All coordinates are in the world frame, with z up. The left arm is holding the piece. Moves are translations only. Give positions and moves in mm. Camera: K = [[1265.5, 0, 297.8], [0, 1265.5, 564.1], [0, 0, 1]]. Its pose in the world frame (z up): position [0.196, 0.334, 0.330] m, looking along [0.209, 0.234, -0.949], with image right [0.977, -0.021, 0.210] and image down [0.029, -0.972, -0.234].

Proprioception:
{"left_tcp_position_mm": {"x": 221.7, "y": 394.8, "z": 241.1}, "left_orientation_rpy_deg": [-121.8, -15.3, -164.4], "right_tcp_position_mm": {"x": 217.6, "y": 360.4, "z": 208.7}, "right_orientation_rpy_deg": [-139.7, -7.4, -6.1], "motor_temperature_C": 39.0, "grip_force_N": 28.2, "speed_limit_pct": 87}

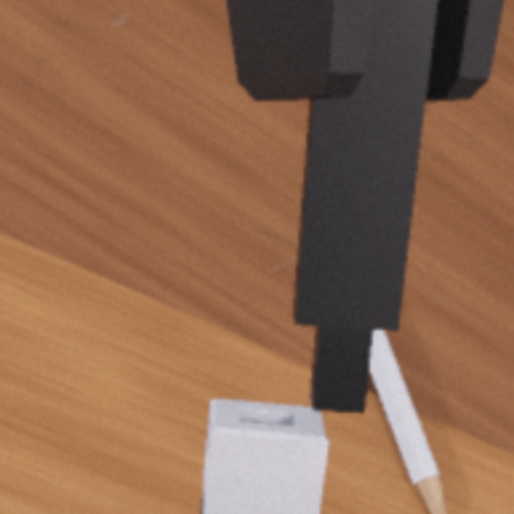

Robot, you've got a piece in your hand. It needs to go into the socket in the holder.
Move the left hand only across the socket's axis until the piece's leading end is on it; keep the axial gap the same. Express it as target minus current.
{"x": -5.6, "y": 1.7, "z": -2.1}
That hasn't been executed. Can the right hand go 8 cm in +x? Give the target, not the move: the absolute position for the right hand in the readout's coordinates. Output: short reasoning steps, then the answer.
Now at {"x": 217.6, "y": 360.4, "z": 208.7}
Move by {"x": 80.0, "y": 0.0, "z": 0.0}
x: 217.6 + 80.0 = 297.6
y: 360.4 + 0.0 = 360.4
z: 208.7 + 0.0 = 208.7
Answer: {"x": 297.6, "y": 360.4, "z": 208.7}
